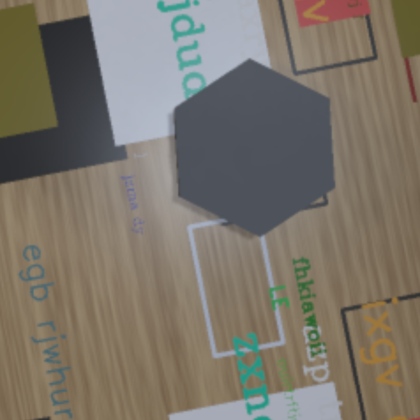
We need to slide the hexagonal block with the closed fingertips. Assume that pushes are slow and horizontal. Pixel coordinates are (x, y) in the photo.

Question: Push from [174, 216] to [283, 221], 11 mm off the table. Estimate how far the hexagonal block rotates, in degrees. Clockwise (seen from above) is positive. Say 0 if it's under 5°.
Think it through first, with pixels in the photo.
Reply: In the photo, it goes mostly right.
The center of mass is at [251, 148].
The push's line passes below the center of mass.
Pushing right, below the center of mass, turns it counterclockwise.
Answer: -19
